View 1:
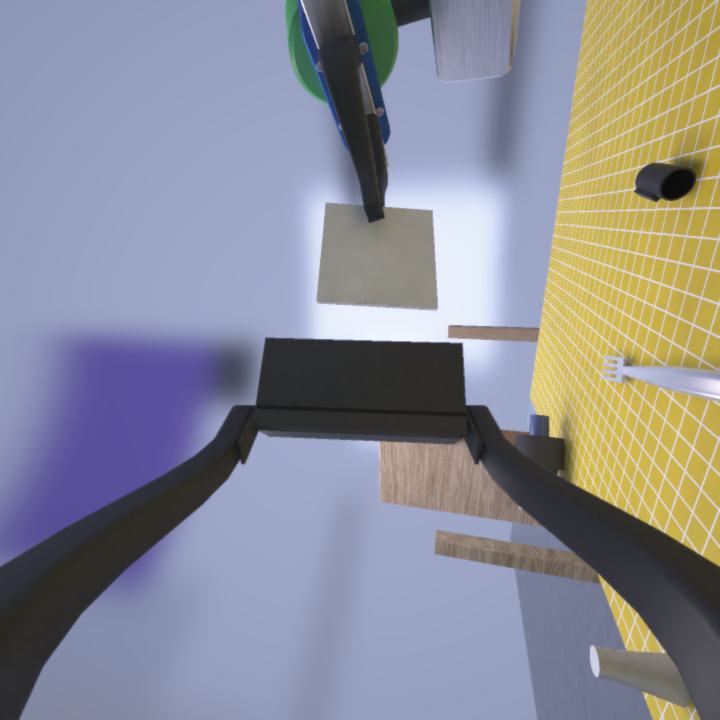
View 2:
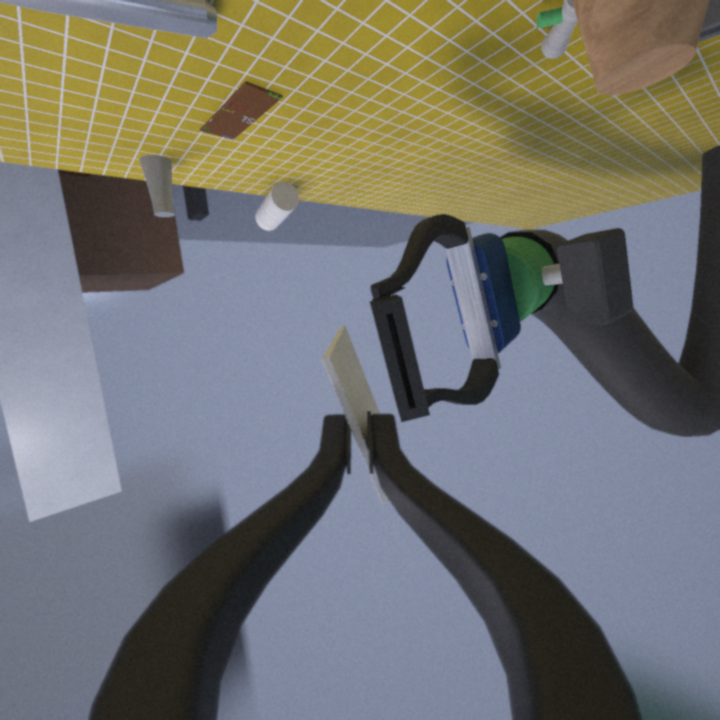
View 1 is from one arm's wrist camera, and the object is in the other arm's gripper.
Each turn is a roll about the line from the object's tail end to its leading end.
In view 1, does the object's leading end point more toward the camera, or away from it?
Toward
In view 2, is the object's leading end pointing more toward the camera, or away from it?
Away
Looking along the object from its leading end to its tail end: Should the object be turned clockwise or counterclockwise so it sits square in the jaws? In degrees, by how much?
20.1° counterclockwise
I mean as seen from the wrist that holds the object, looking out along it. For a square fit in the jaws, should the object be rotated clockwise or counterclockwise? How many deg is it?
20.1° clockwise
